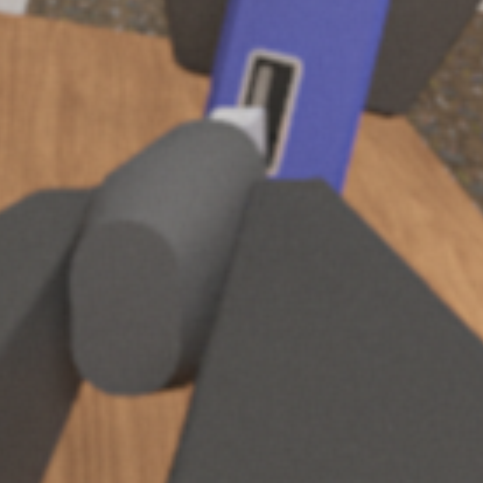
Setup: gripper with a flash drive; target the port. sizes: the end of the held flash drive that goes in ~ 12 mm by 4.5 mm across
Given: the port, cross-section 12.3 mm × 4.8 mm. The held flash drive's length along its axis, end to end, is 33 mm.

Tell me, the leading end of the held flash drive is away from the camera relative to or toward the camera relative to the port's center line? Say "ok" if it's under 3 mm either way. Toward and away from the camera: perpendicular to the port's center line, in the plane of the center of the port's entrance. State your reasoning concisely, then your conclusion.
Tip at [241, 174], port at [263, 112]
Gap along the axis ≈ 18.3 mm
Pushed straight in, it lands at [263, 113]
Its miss has a component of 0.2 px away from the camera
Scale that way ≈ 9.02 px/mm
Offset = 0.2 / 9.02 = 0.0 mm
So: ok

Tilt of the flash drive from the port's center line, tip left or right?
Right

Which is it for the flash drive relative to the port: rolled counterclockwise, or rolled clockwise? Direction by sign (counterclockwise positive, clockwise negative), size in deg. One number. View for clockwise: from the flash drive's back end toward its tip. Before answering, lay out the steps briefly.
Across its tip, its midline runs from [217, 175] to [266, 174]
Matched to the port, that would run from [218, 168] to [265, 181]
So it's rolled about 16° counterclockwise
So: +16

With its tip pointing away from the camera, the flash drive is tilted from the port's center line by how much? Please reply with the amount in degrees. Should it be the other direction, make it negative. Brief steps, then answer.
If it were straight, the flash drive would be seen about 22° from end-on
It's seen about 18° from end-on
Its back end leans 22 - 18 = 4° toward the camera, so its tip points away from the camera
So: +4
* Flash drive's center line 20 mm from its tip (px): [183, 241]
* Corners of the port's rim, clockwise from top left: [255, 53], [297, 63], [272, 171], [229, 161]
